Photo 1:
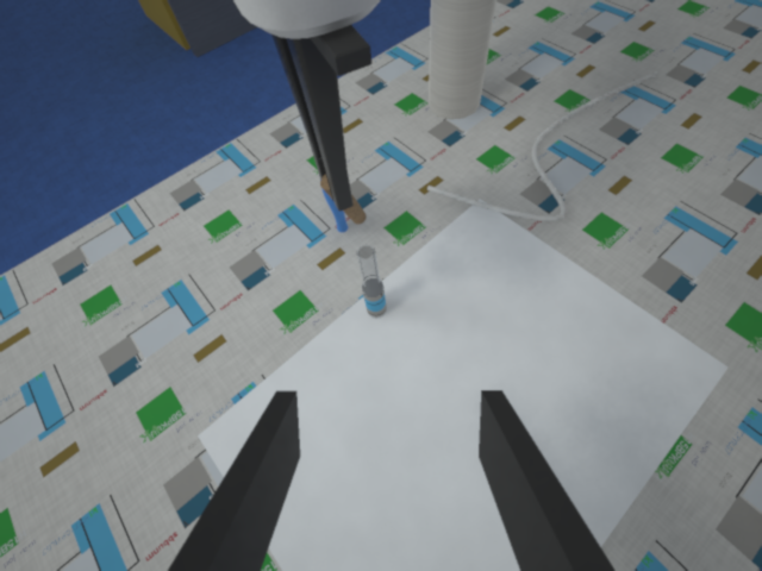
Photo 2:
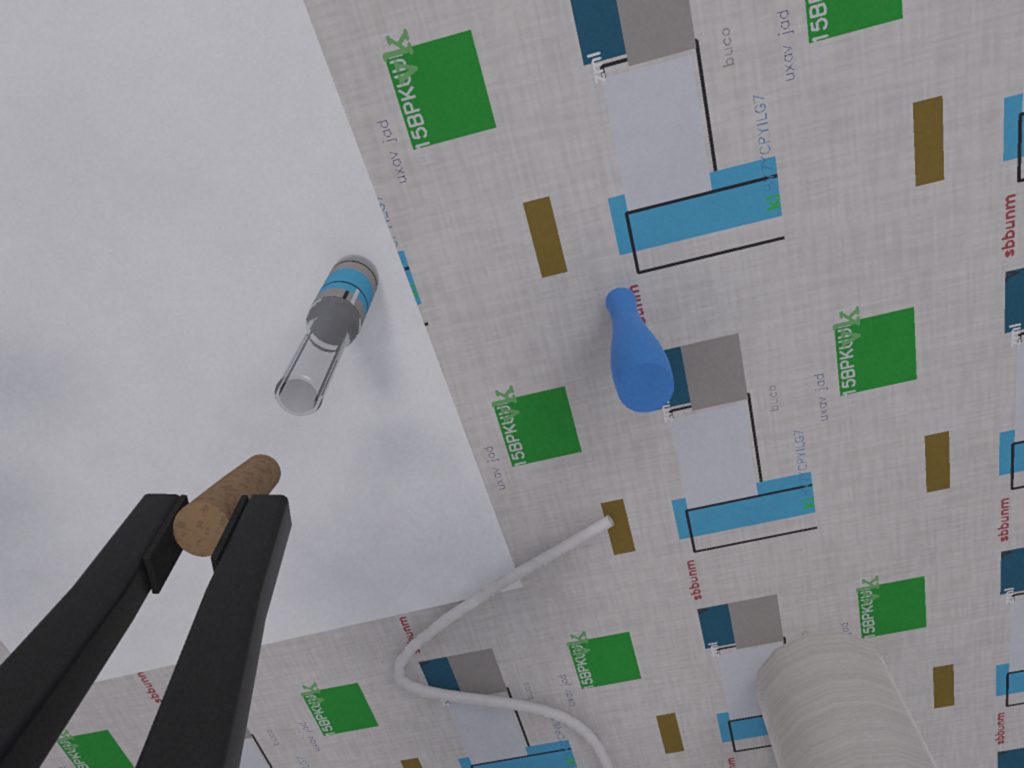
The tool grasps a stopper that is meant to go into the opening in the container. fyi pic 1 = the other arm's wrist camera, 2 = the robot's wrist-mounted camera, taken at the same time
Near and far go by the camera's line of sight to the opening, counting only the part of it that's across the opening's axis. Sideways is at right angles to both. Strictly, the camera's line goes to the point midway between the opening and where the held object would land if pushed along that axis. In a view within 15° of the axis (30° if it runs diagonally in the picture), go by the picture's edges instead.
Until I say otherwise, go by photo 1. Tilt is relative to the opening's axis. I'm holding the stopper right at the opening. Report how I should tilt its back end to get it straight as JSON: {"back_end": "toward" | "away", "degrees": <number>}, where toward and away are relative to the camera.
{"back_end": "away", "degrees": 5}

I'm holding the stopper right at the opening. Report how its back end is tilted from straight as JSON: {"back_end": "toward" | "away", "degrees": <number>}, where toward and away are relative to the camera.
{"back_end": "toward", "degrees": 5}

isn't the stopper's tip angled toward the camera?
no

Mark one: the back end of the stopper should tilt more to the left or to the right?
right

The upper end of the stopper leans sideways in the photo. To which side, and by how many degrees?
Left, 18°

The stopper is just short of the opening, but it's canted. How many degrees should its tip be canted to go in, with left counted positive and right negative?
+18°
